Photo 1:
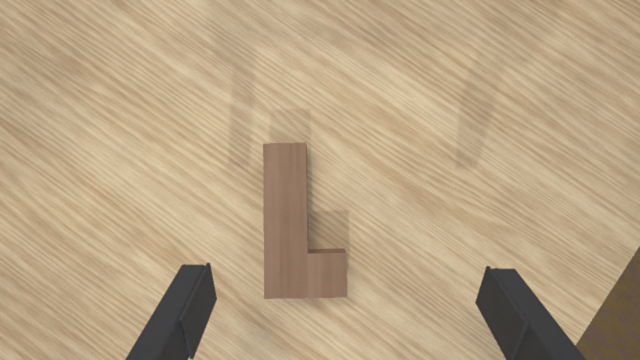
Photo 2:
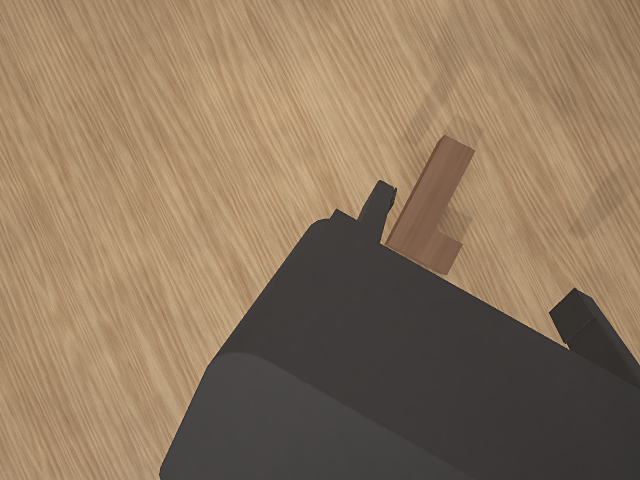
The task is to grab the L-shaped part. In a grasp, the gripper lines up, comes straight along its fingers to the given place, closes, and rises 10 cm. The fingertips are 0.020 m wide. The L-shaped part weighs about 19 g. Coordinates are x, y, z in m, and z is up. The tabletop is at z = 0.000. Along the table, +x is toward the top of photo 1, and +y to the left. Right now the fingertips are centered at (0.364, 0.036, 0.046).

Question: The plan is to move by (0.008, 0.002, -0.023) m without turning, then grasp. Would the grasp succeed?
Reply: No
